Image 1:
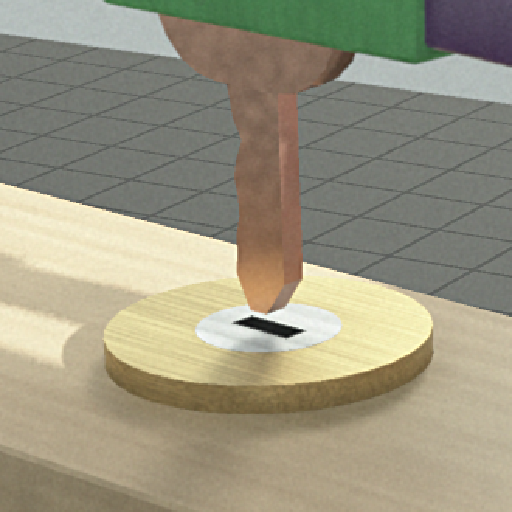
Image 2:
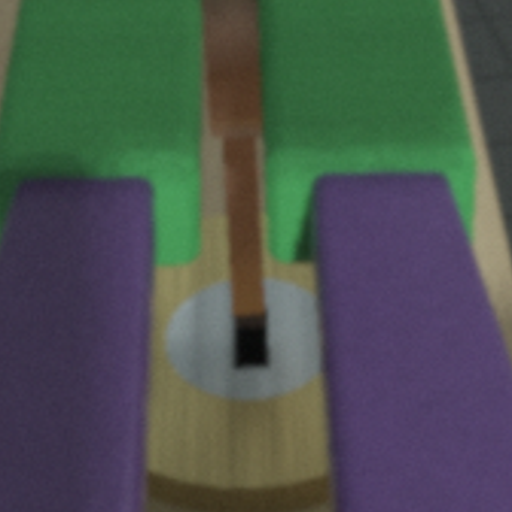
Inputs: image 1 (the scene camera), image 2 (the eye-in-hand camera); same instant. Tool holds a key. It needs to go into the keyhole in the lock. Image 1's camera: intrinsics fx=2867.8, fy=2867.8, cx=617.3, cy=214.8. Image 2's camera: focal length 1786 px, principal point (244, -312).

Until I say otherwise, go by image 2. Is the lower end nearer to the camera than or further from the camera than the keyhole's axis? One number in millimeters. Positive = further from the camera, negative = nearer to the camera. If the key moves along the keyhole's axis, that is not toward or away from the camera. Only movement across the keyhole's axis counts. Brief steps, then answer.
Image 2: lower end at (249, 317), keyhole at (250, 336)
Image 1: lower end at (267, 309), keyhole at (269, 327)
Let g be the gap along the axis, d the offset away from image 2's camera, and s the offset to the right in image 2
s ≈ 0.0 mm
In image 2 it looks 1.2 mm out along the axis: 0.74 g + 0.67 d = 1.2
In image 1 it looks 0.0 mm across the axis (right is positive): -0.73 d + 0.68 s = 0.0
Solving: g = 1.6 mm, d = 0.0 mm
Answer: 0.0
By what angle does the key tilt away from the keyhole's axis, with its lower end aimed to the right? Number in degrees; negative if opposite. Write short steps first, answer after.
Lower end at (249, 317)
20 mm back along its center line: (236, 79)
If it were straight, that would be at (236, 79)
The difference has a component of 0.2 px to the right
At about 15.13 px/mm, that's 0.2 / 15.13 = 0.0 mm
Its top leans asin(0.0 / 20) = 0° that way
Answer: 0
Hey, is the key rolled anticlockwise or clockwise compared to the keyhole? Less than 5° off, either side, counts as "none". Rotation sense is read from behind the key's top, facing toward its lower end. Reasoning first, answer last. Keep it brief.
Across its lower end, its midline runs from (233, 318) to (265, 317)
Matched to the keyhole, that would run from (233, 318) to (265, 317)
So it's rolled about 0°
Answer: none
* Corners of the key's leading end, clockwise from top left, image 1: (250, 310), (269, 303), (285, 307), (266, 314)
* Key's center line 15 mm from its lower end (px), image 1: (261, 134)
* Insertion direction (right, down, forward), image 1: [0.00, 0.95, 0.30]
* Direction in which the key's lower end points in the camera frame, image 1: [0.00, 0.95, 0.30]
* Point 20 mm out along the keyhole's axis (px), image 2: (237, 100)
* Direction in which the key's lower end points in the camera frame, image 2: [0.04, 0.93, 0.37]
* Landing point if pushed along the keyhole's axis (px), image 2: (250, 335)
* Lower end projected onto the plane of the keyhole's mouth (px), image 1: (268, 327)
